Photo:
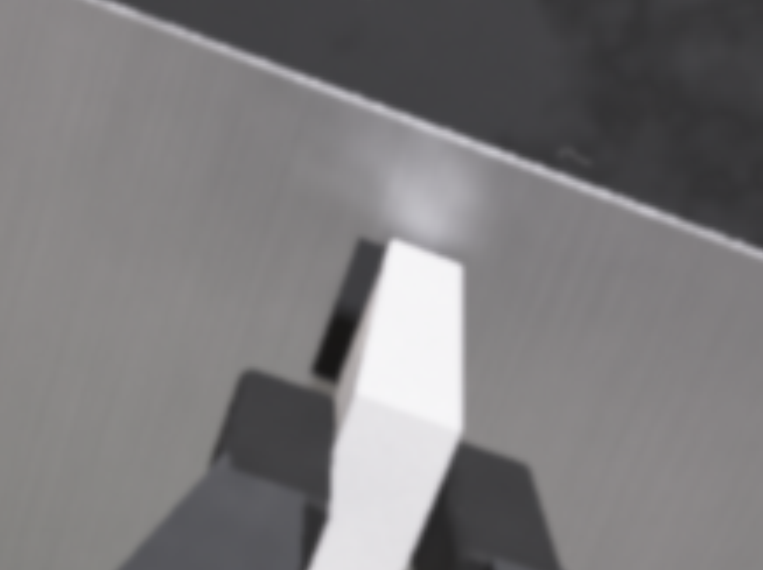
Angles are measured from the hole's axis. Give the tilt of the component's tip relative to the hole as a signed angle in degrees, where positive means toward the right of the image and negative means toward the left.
+2°
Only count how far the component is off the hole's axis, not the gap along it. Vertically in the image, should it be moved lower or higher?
Lower
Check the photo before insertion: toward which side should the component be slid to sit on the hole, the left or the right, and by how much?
The left, 3.8 mm
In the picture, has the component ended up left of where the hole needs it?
No
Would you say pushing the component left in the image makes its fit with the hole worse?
No
